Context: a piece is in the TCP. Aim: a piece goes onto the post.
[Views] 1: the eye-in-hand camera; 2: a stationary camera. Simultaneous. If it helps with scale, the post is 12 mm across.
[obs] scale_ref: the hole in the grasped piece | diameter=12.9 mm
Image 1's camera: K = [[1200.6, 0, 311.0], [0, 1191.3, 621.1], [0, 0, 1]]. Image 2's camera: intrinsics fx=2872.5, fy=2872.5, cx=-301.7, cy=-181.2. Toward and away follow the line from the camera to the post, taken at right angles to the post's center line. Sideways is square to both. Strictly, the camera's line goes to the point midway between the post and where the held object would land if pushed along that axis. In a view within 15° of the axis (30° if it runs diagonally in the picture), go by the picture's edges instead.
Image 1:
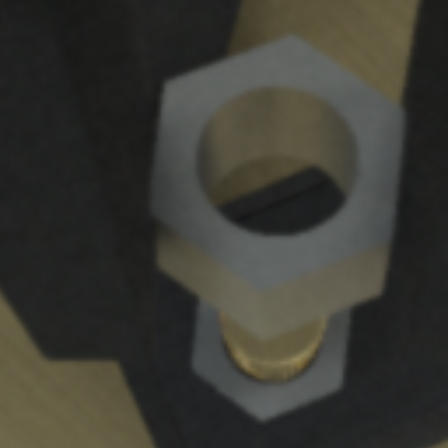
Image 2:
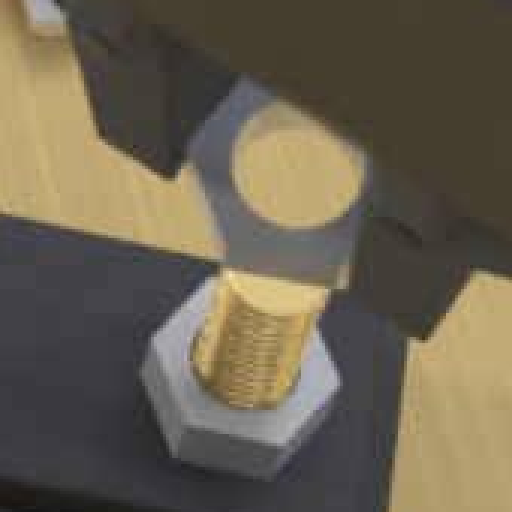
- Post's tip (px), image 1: [273, 311]
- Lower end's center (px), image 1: [277, 223]
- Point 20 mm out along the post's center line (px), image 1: [275, 285]
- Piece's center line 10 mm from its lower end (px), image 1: [277, 161]
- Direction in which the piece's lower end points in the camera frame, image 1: [-0.03, 0.15, 0.99]
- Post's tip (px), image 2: [279, 267]
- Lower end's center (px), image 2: [294, 189]
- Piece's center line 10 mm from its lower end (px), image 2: [297, 164]
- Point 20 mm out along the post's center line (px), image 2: [311, 179]
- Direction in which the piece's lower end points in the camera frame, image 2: [0.16, 0.37, 0.92]
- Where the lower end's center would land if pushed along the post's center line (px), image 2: [256, 297]
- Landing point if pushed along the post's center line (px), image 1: [274, 266]
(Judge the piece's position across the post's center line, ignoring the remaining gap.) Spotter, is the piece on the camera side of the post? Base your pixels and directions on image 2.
Yes
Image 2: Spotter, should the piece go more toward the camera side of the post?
No
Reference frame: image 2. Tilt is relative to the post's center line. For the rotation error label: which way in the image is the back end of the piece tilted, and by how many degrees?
Left, 3°
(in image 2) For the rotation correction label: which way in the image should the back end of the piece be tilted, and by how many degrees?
Right, 3°
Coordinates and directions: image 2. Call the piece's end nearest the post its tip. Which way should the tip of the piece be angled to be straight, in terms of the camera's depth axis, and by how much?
Toward the camera, 17°
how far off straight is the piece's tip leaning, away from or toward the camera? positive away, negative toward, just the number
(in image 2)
+17°
